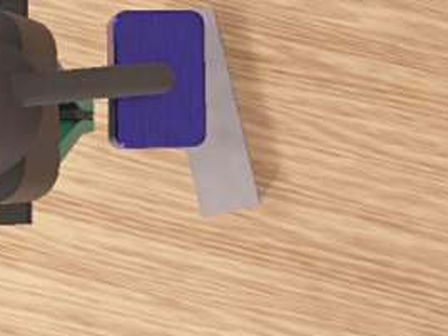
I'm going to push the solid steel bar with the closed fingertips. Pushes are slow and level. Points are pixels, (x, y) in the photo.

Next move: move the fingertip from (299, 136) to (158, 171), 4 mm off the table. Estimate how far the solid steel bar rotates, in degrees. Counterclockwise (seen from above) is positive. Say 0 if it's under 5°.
-54
